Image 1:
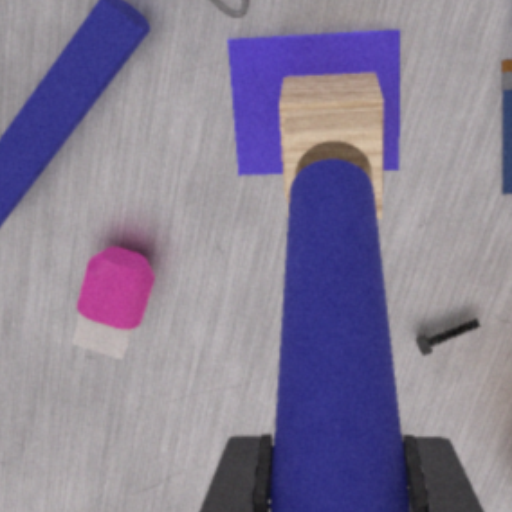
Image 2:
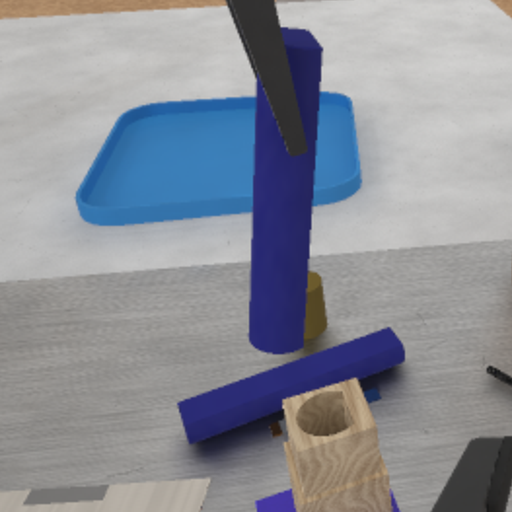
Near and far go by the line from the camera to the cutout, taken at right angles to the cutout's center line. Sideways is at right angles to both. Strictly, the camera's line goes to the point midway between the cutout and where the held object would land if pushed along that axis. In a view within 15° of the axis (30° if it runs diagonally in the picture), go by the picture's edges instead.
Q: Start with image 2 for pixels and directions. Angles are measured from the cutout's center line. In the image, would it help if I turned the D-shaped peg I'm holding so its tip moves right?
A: Yes
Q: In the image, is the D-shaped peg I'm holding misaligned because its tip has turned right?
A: No
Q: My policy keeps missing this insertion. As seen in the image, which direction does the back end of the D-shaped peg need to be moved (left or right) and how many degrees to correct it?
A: Left, 10 degrees
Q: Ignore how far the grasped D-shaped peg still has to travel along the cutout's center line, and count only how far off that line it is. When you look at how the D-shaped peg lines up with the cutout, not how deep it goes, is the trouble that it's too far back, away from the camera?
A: No
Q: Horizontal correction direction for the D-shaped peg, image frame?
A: right
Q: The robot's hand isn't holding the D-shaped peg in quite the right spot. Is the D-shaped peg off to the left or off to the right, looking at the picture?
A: It's off to the left.
